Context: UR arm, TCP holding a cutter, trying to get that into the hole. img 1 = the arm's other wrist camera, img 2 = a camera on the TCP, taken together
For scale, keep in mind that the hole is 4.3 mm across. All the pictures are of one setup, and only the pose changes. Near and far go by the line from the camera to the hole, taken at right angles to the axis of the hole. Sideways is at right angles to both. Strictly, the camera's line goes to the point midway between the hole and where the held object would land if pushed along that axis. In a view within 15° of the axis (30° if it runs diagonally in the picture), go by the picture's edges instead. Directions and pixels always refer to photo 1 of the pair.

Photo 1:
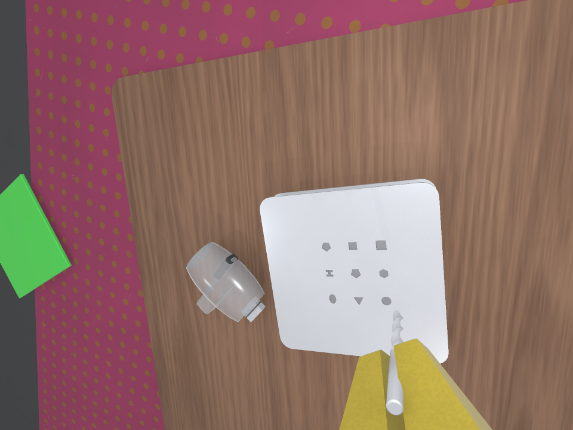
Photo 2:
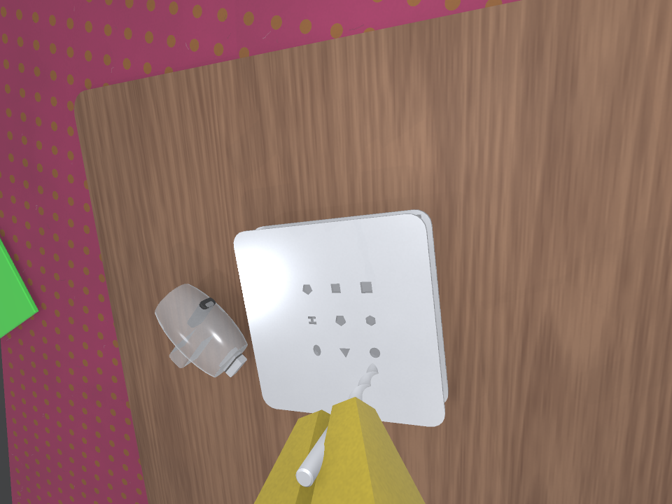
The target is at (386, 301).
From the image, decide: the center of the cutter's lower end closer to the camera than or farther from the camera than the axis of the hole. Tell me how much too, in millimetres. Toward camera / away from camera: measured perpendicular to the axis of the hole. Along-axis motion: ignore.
closer, 6 mm
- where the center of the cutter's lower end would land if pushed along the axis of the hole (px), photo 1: (400, 291)
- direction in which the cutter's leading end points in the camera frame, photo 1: [0.35, -0.09, 0.93]

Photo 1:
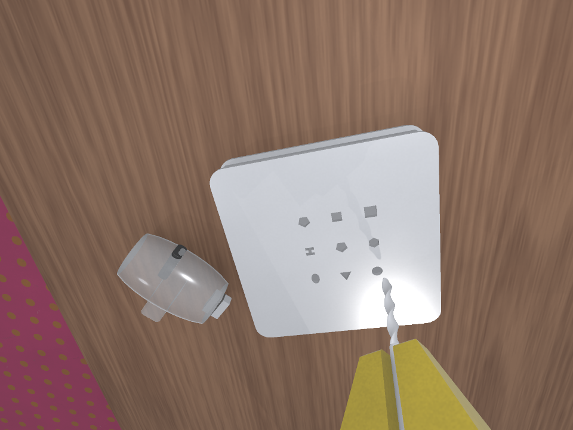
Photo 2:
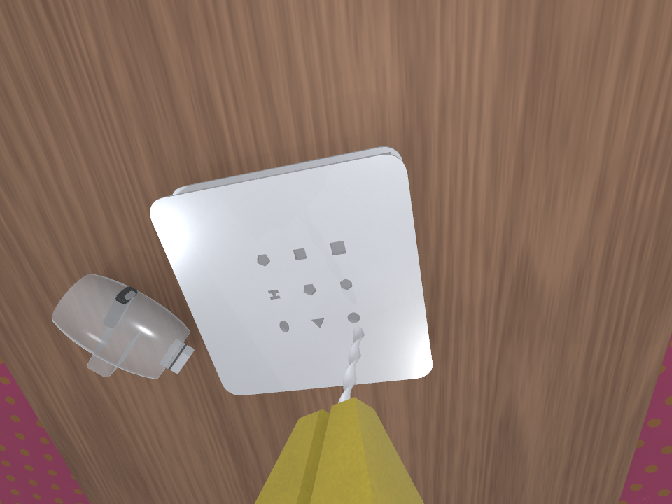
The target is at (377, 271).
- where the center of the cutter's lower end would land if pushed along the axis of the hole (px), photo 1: (382, 270)
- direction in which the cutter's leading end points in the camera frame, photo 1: [0.18, -0.47, 0.86]

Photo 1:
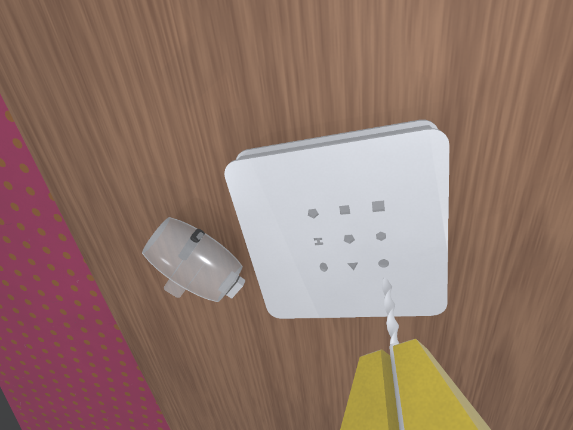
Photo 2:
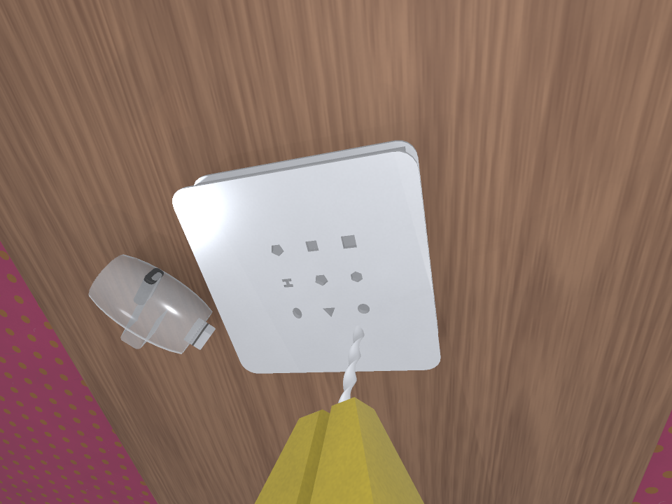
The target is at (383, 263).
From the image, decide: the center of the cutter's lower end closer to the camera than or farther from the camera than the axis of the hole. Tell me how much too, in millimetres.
0 mm
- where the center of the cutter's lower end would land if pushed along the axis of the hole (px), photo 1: (383, 263)
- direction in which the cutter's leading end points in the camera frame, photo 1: [0.18, -0.47, 0.86]

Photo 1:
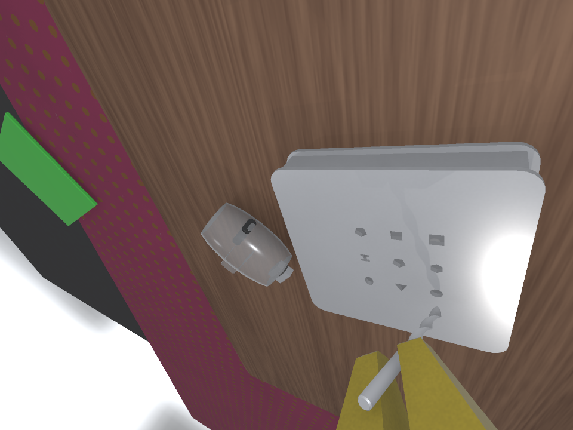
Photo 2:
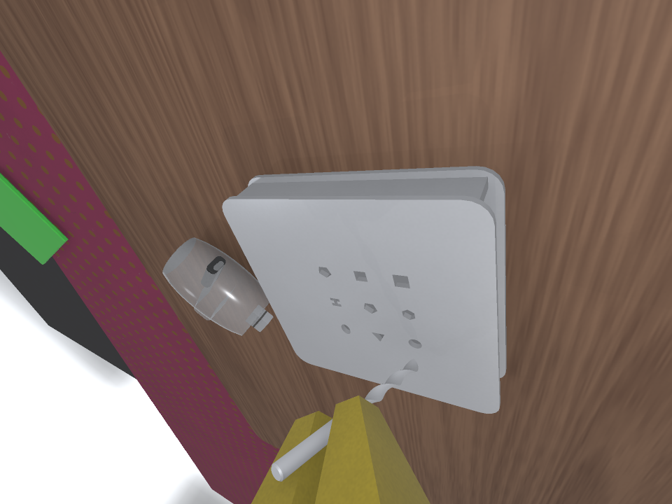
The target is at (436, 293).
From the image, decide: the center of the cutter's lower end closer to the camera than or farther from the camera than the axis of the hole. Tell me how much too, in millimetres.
farther, 3 mm
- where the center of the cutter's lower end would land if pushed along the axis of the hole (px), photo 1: (440, 299)
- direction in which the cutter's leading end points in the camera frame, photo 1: [0.67, -0.18, 0.72]
